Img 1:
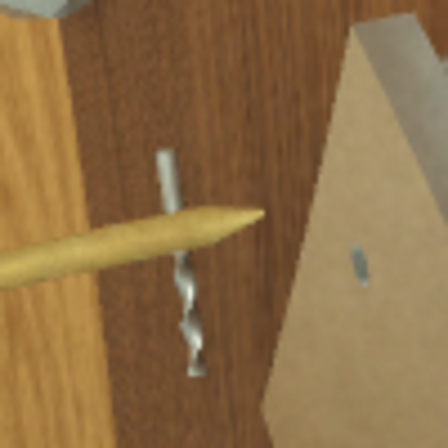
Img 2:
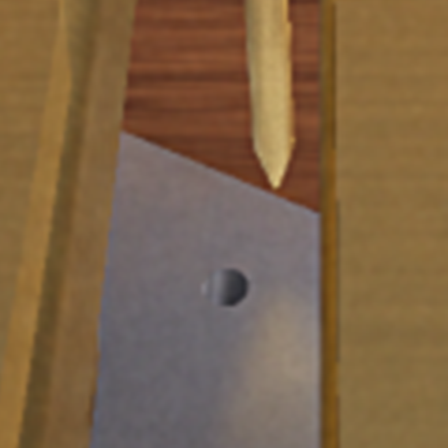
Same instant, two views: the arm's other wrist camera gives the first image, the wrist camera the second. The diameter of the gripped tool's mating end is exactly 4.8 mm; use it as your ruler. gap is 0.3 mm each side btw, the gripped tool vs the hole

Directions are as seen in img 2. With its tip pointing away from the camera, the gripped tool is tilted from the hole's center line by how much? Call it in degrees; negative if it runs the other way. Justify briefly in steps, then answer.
If it were straight, the gripped tool would be seen about 39° from end-on
It's seen about 42° from end-on
Its back end leans 42 - 39 = 3° away from the camera, so its tip points towards the camera
So: -3

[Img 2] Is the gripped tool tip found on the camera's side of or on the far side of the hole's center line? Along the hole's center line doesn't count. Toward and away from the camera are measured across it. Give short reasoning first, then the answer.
Img 2: tip at (276, 185), hole at (226, 287)
Img 1: tip at (264, 212), hole at (360, 264)
Let g be the gap along the axis, d the offset away from img 2's camera, and s the offset to the right in img 2
s ≈ 6.3 mm
In img 2 it looks 10.8 mm out along the axis: 0.59 g + 0.81 d - 0.02 s = 10.8
In img 1 it looks 9.9 mm out along the axis: 0.95 g + 0.27 d - 0.17 s = 9.9
Solving: g = 9.7 mm, d = 6.4 mm
So: Far side
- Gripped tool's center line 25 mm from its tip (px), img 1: (63, 256)
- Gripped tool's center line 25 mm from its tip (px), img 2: (267, 28)
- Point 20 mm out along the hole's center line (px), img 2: (221, 175)
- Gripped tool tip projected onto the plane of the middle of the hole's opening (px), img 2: (277, 238)
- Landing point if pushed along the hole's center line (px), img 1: (338, 195)
